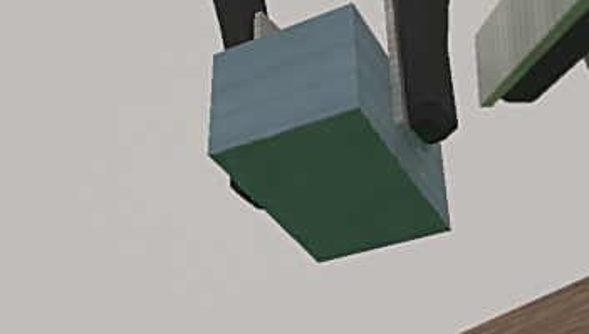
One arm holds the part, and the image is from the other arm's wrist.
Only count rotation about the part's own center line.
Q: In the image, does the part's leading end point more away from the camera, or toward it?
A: Toward
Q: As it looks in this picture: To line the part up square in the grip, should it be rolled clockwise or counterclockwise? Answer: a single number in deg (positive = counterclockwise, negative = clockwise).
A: 8
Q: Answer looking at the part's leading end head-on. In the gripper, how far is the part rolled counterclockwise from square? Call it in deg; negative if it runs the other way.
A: -8
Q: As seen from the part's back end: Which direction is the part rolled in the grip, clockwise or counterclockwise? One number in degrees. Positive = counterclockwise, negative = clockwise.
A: 8
